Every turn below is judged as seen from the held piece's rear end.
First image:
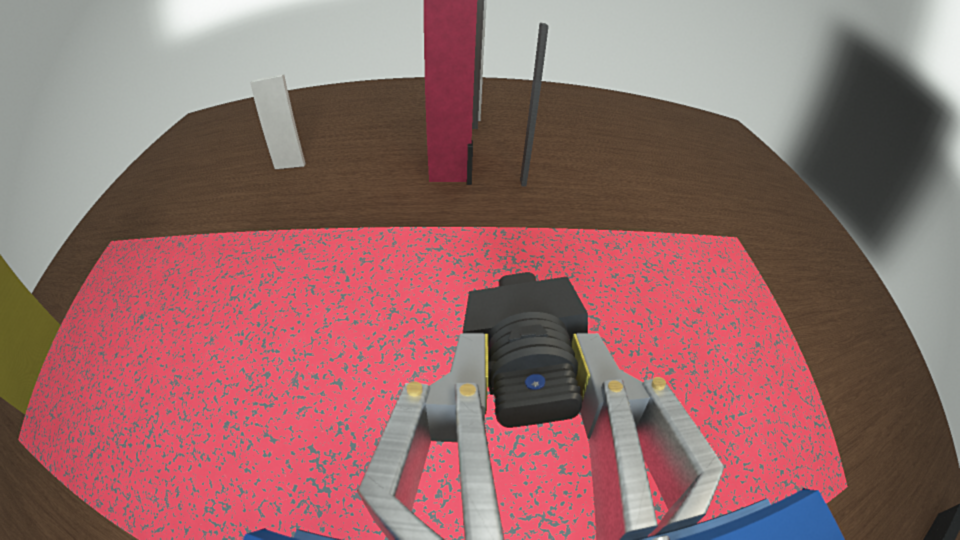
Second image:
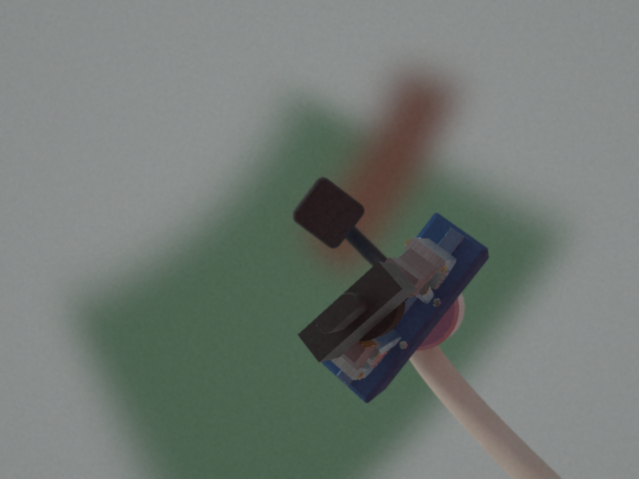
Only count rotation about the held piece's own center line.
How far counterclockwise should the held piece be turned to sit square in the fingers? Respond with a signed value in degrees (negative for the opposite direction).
-11
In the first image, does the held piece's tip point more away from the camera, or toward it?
Away
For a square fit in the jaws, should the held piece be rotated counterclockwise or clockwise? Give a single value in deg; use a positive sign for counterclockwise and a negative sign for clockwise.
-11
